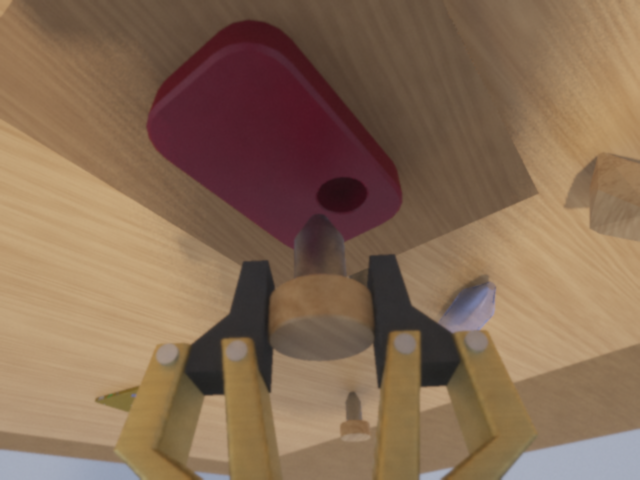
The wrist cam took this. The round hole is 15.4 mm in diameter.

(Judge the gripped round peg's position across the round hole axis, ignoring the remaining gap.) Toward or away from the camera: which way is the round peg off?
Away from the camera
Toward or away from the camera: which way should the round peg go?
Toward the camera
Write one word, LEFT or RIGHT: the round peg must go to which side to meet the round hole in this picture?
RIGHT
